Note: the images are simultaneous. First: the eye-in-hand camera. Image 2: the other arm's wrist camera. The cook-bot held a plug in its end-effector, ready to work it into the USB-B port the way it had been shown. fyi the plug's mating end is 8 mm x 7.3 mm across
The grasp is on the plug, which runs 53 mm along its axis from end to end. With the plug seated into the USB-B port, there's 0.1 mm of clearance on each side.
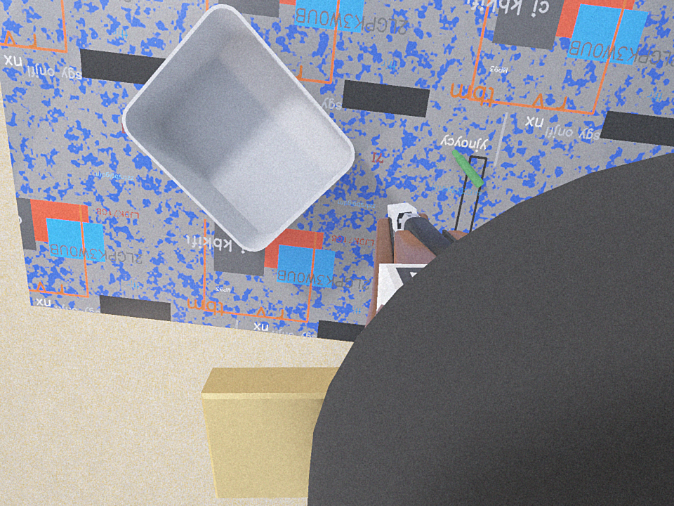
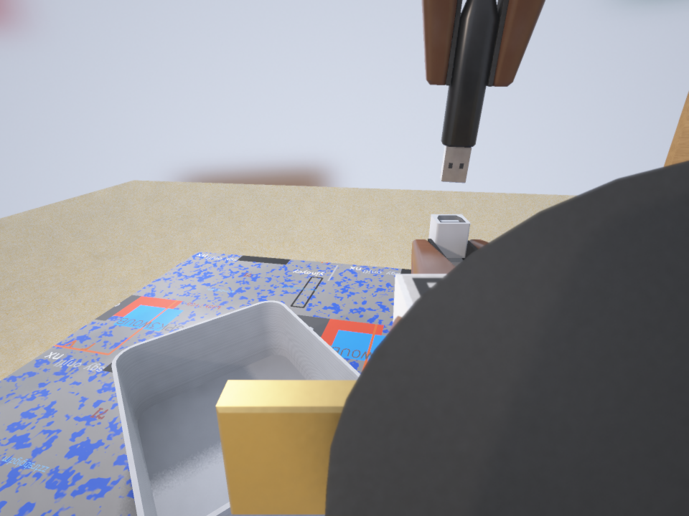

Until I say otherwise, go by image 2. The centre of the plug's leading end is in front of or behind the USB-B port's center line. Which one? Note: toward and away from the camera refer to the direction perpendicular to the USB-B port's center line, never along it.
behind

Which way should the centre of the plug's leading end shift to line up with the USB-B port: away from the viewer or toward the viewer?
toward

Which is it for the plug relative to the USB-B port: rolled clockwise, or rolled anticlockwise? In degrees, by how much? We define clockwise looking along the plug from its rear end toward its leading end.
clockwise, 8°

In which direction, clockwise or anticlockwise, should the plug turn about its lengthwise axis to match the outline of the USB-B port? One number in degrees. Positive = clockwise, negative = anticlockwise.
-8

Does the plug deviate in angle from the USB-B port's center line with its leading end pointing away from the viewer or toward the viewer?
away

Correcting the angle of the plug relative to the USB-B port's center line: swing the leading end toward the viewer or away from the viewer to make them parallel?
toward

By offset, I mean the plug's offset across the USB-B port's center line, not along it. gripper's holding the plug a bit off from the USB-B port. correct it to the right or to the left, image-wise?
to the right

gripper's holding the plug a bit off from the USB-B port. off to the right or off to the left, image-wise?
to the left

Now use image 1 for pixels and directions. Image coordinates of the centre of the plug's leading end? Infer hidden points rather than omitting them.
(410, 220)

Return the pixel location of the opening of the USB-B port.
(405, 220)

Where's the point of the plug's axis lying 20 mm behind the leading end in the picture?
(420, 233)

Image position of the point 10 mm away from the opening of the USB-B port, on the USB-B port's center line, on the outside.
(409, 224)

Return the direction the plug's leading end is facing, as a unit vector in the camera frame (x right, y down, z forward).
[-0.02, -0.34, 0.94]

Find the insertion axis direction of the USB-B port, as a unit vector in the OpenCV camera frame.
[0.00, -0.26, 0.96]

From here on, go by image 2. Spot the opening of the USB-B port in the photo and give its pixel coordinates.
(450, 218)

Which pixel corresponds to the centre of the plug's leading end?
(452, 179)

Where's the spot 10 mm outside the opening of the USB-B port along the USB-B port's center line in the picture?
(453, 191)

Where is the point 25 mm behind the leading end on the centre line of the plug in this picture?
(464, 101)

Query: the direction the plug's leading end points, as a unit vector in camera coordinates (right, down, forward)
[-0.02, 0.88, 0.48]

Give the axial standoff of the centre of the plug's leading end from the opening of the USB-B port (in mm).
14 mm

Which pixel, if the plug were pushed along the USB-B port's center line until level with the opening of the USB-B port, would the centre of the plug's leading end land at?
(447, 216)

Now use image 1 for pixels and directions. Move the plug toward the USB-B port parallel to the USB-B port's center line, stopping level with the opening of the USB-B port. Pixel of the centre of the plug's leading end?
(404, 215)
